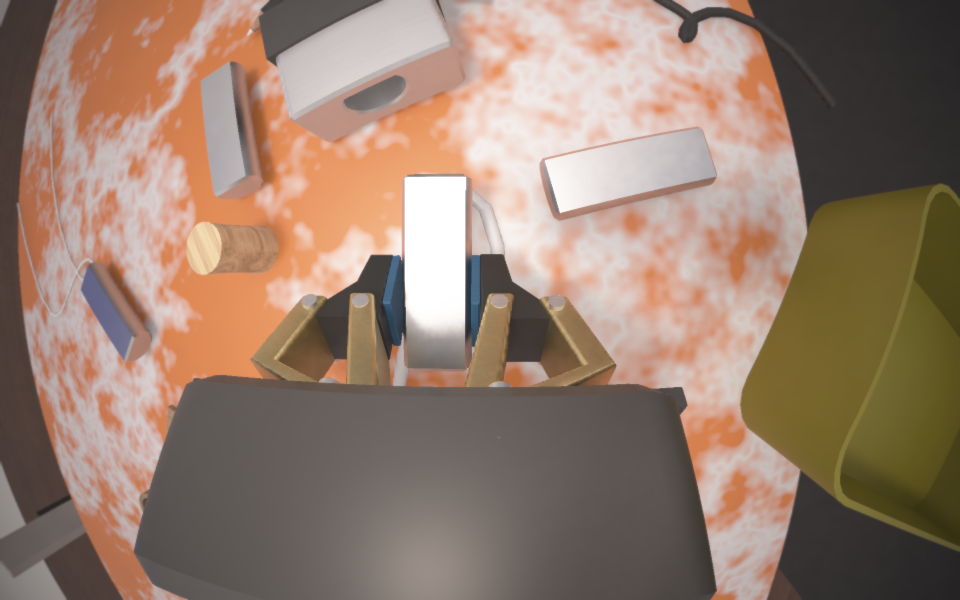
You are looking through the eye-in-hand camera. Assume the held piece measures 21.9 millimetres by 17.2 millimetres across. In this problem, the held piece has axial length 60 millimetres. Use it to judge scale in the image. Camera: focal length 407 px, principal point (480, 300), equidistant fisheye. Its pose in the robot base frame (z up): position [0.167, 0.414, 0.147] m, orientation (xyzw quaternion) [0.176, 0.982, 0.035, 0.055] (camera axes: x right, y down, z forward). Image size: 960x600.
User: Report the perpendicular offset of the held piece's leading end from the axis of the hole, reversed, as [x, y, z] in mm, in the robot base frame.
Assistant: [10.1, 0.0, -2.7]

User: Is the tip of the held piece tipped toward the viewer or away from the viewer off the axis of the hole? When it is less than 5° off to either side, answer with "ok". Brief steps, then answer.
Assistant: If it were straight, the held piece would be seen about 74° from end-on
It's seen about 81° from end-on
Its rear end leans 81 - 74 = 7° away from the viewer, so its tip points toward the viewer
Answer: Toward

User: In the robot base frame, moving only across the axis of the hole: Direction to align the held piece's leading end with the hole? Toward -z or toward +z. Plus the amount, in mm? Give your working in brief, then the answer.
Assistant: Move to the right ≈ -9.6 mm, along [-0.99, 0.00, -0.15]
Move away from the viewer ≈ 4.2 mm, along [0.15, 0.00, -0.99]
z: -9.6 × -0.15 + 4.2 × -0.99 = -2.7 mm
Answer: -z, 2.7 mm

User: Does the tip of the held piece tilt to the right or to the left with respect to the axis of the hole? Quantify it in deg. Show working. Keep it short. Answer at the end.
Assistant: Tip at (437, 176)
50 mm back along its center line: (437, 335)
If it were straight, that would be at (493, 327)
The difference has a component of 55.9 px to the left
At about 3.21 px/mm, that's 55.9 / 3.21 = 17.4 mm
Its rear end leans asin(17.4 / 50) = 20° that way, so its tip points to the right
Answer: Right, 20°

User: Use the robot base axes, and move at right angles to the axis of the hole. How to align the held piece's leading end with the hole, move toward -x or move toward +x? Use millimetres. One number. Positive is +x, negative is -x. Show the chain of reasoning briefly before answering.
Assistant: Move to the right ≈ -9.6 mm, along [-0.99, 0.00, -0.15]
Move away from the viewer ≈ 4.2 mm, along [0.15, 0.00, -0.99]
x: -9.6 × -0.99 + 4.2 × 0.15 = 10.1 mm
Answer: 10.1

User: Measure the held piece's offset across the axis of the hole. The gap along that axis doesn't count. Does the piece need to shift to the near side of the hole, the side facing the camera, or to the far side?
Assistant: far

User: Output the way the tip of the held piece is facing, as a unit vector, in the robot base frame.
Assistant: [-0.36, -0.93, 0.05]

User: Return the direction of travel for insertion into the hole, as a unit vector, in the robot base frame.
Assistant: [0.00, -1.00, 0.00]
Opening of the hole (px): (376, 95)
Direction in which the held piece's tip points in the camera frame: [0.00, -0.99, -0.14]
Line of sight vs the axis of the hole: 61°
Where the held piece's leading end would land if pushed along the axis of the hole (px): (400, 80)
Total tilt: 21°
